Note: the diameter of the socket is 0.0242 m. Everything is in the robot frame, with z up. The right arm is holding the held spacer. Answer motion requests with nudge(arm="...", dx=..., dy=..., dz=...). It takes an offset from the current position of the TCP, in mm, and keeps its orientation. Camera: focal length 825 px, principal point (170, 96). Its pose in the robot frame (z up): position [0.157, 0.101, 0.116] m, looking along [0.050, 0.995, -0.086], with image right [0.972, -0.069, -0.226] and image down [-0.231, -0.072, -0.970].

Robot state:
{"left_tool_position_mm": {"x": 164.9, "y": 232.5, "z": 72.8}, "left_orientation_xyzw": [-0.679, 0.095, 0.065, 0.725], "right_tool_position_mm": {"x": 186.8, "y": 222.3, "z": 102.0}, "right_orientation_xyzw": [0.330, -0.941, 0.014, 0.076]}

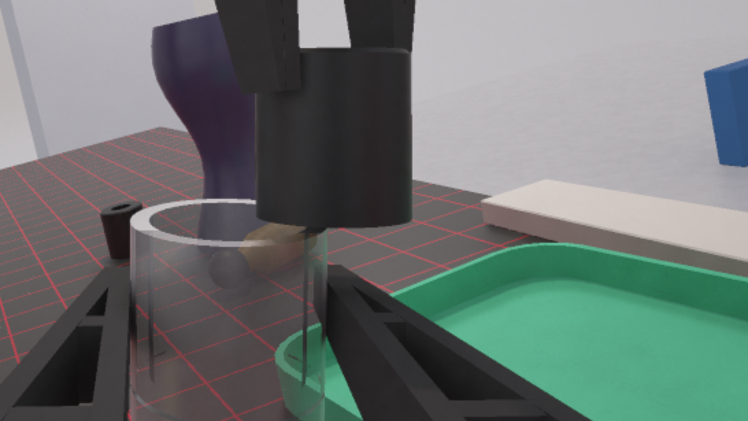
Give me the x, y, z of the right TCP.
{"x": 186.8, "y": 222.3, "z": 102.0}

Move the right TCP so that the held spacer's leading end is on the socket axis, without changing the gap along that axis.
nudge(arm="right", dx=-14.7, dy=3.9, dz=3.5)
